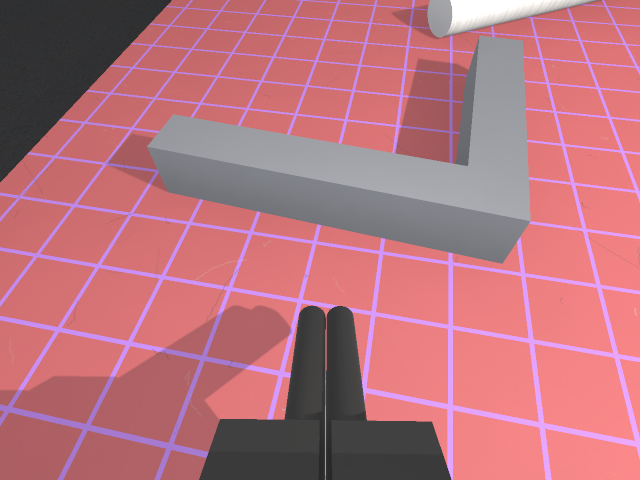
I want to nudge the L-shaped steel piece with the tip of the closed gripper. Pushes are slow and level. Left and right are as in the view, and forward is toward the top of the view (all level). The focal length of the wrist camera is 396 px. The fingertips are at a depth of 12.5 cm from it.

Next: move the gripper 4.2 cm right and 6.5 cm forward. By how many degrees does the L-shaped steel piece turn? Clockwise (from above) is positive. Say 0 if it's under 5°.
-11

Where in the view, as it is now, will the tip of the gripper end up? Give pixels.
(426, 173)

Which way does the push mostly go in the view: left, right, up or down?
up

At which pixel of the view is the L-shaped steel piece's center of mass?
(401, 155)
